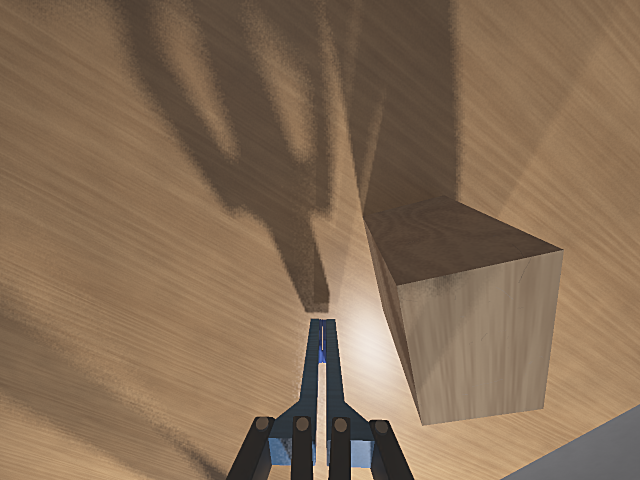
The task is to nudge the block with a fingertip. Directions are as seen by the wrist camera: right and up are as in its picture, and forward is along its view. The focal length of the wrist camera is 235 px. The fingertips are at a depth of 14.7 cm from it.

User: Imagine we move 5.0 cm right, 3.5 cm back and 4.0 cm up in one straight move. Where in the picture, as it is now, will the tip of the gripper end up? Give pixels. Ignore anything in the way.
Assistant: (428, 275)

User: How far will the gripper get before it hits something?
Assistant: About 1.6 cm
